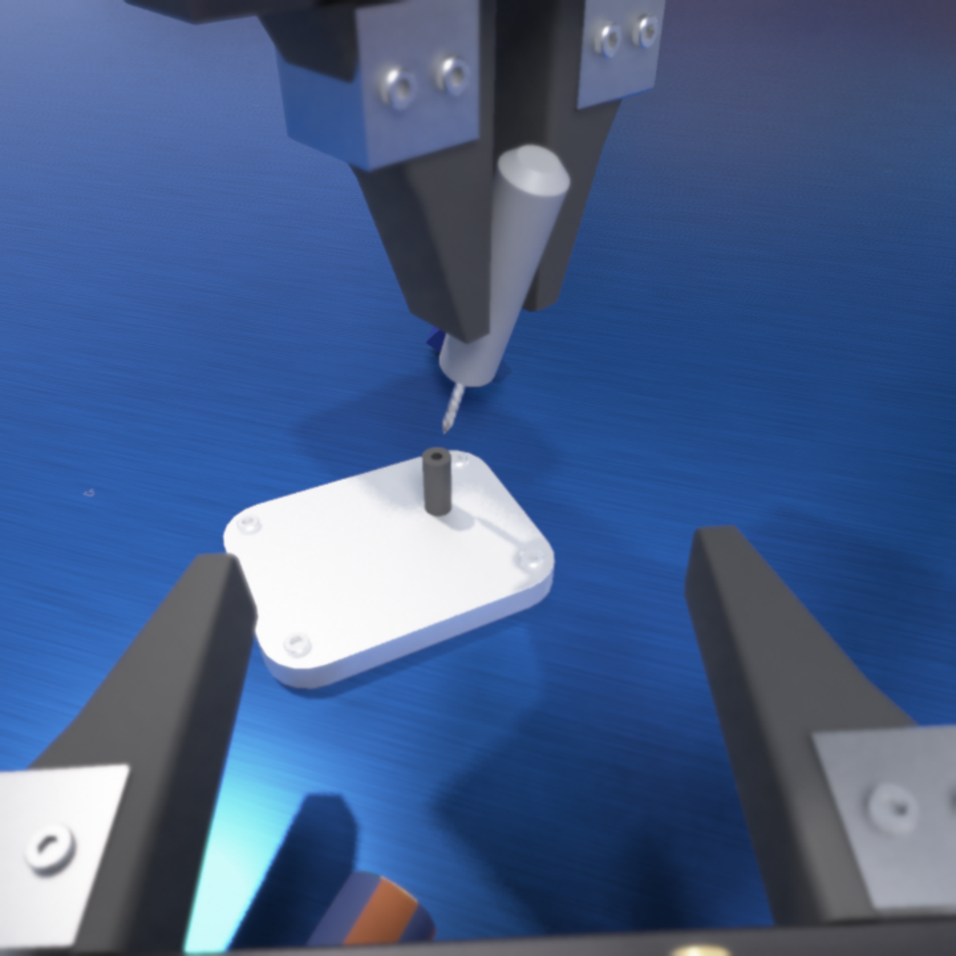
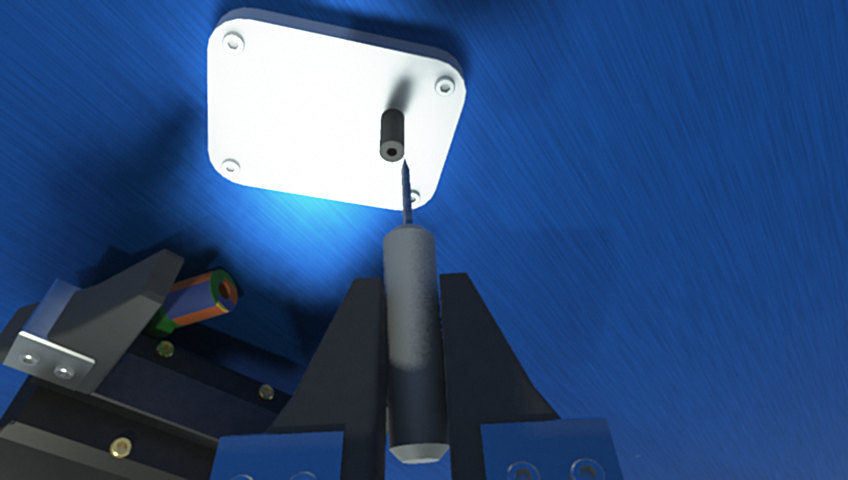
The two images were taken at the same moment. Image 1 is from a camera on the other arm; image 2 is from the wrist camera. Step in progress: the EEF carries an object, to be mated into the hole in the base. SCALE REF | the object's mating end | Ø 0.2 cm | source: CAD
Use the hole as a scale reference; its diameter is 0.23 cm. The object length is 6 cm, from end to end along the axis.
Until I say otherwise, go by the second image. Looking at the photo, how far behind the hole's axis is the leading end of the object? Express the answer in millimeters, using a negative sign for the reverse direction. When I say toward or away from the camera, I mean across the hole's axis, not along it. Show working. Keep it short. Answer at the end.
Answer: The second image: tip at [404, 158], hole at [391, 152]
The first image: tip at [444, 432], hole at [436, 456]
Let g be the gap along the axis, d the offset away from the second image's camera, and s the offset to the right in the second image
s ≈ 2.7 mm
In the second image it looks 1.2 mm out along the axis: 0.58 g + 0.81 d - 0.02 s = 1.2
In the first image it looks 4.5 mm out along the axis: 0.78 g - 0.51 d + 0.36 s = 4.5
Solving: g = 3.8 mm, d = -1.2 mm
Answer: -1.2
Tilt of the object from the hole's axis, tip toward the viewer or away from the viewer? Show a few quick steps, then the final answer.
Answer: If it were straight, the object would be seen about 36° from end-on
It's seen about 55° from end-on
Its rear end leans 55 - 36 = 19° away from the viewer, so its tip points toward the viewer
Answer: Toward
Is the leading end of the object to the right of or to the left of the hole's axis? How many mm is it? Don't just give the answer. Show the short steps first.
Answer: Tip at [404, 158], hole at [391, 152]
Gap along the axis ≈ 3.7 mm
Pushed straight in, it lands at [404, 147]
Its miss has a component of 12.6 px to the right
Scale that way ≈ 4.64 px/mm
Offset = 12.6 / 4.64 = 2.7 mm
Answer: 2.7 mm right
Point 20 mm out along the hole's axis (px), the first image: [433, 368]
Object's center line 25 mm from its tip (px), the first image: [475, 341]
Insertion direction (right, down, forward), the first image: [-0.01, 0.76, 0.65]
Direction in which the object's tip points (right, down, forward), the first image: [-0.25, 0.57, 0.79]
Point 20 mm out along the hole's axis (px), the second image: [390, 213]
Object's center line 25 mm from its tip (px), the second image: [410, 266]
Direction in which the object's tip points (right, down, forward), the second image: [-0.06, -0.89, 0.46]
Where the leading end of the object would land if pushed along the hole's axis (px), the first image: [444, 448]
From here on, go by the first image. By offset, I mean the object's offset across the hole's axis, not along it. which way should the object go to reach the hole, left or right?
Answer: left
